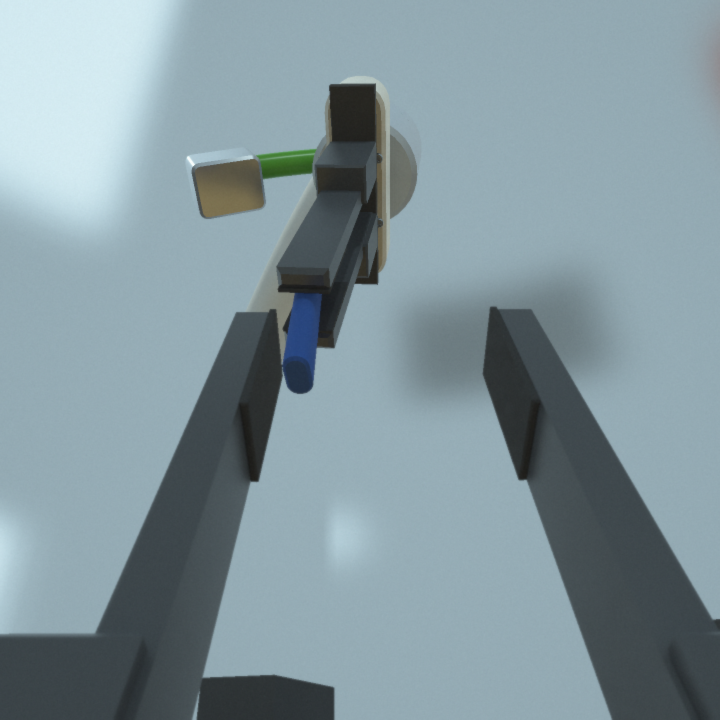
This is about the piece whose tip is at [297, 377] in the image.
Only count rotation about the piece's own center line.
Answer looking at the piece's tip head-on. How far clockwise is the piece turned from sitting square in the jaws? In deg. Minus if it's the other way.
-5
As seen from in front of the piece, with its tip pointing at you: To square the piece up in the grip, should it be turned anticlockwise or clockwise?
clockwise
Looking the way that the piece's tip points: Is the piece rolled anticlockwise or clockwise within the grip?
clockwise
